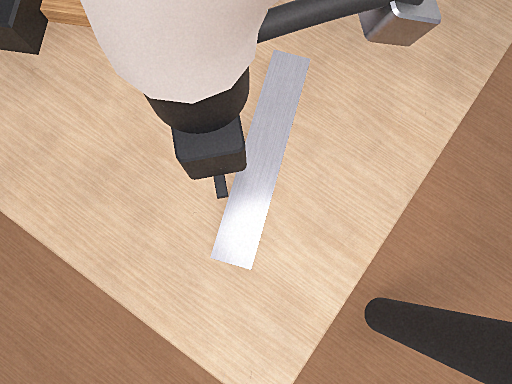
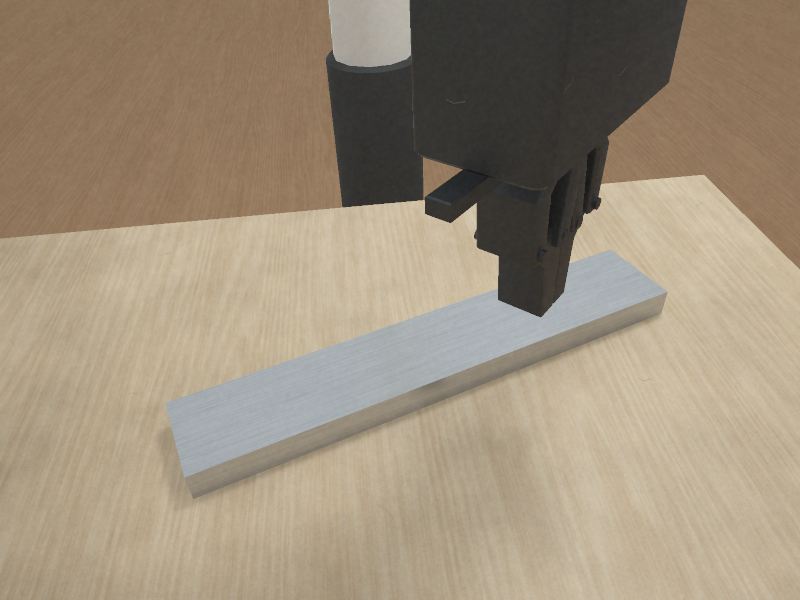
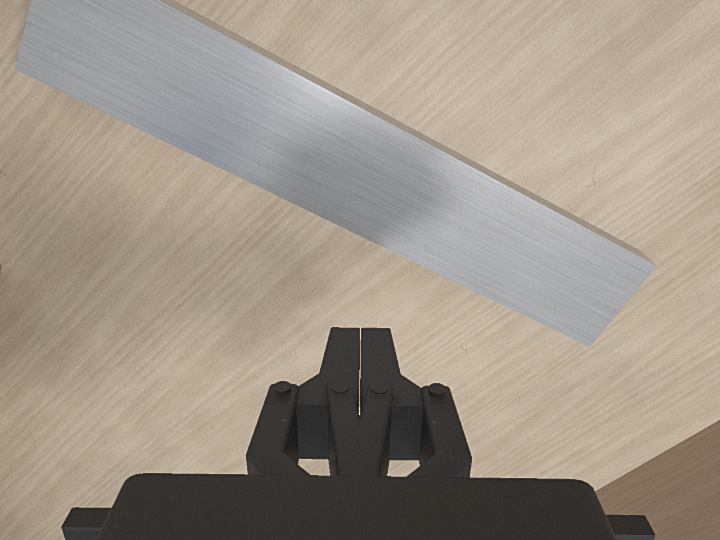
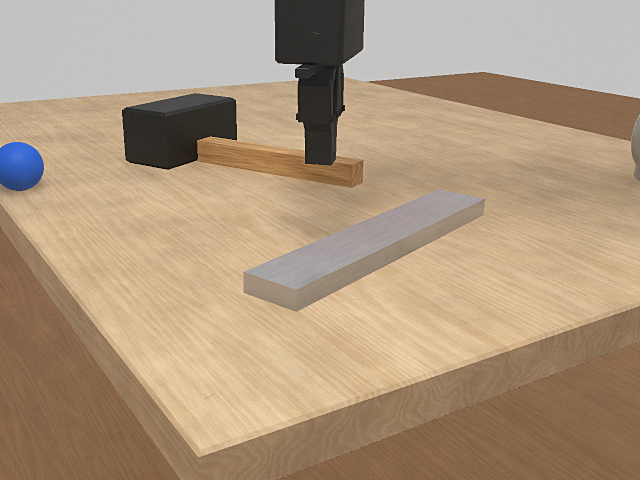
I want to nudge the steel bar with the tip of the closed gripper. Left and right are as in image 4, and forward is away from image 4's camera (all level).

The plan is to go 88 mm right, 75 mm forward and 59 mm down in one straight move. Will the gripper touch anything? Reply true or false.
true
